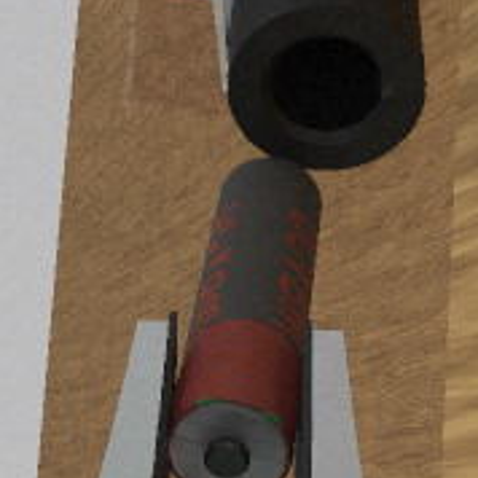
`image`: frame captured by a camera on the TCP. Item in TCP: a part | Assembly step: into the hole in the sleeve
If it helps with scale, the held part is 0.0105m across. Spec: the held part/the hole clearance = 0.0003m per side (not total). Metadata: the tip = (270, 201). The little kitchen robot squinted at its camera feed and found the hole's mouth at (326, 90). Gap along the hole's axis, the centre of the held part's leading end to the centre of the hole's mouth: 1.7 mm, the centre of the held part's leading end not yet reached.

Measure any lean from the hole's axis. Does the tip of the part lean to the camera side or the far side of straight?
It leans to the far side, by 10°.

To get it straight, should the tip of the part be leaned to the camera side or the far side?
Lean it 10° to the camera side.

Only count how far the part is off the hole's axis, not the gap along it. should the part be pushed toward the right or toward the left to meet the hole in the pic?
toward the right

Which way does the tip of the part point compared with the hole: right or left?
Right

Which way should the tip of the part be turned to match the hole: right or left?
Left

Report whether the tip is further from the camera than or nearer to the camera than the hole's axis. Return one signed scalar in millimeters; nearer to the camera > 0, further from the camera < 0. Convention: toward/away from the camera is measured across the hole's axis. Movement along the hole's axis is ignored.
-12.5
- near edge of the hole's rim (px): (327, 42)
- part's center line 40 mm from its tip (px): (232, 425)
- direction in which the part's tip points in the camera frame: [0.07, -0.46, 0.89]
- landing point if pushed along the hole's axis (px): (270, 191)
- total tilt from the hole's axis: 11°
